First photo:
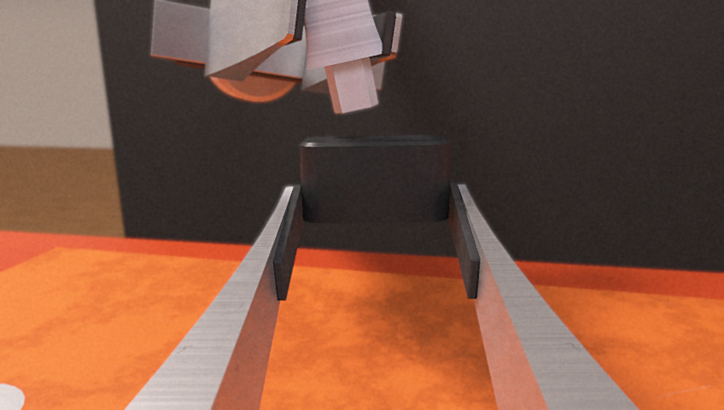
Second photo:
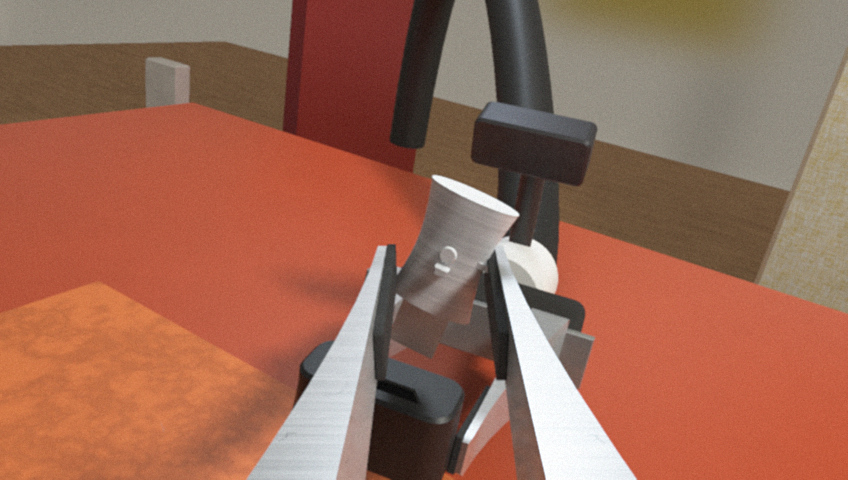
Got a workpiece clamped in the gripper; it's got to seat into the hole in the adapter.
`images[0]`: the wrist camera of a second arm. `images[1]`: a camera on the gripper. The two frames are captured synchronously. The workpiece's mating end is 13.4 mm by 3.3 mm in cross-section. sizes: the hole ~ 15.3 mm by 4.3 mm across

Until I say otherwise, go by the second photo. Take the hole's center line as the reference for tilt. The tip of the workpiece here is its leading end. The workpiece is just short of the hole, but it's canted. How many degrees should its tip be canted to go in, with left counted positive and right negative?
-11°

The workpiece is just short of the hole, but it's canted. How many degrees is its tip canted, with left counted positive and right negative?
+11°

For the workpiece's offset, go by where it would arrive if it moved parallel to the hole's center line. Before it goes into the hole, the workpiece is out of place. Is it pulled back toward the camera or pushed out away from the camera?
Pushed out

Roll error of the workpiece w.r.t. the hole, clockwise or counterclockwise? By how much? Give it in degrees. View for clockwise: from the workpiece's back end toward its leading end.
2 degrees counterclockwise
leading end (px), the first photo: (356, 109)
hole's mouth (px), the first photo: (358, 137)
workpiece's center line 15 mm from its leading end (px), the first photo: (345, 57)
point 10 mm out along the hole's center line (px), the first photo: (358, 105)
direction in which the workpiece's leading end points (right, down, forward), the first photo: [0.21, 0.94, 0.28]
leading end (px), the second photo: (411, 345)
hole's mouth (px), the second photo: (394, 388)
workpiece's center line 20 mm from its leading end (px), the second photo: (436, 285)
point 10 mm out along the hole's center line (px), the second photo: (399, 358)
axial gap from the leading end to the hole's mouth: 9 mm
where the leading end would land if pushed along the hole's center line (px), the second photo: (406, 372)
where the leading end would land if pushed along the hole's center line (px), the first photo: (357, 140)
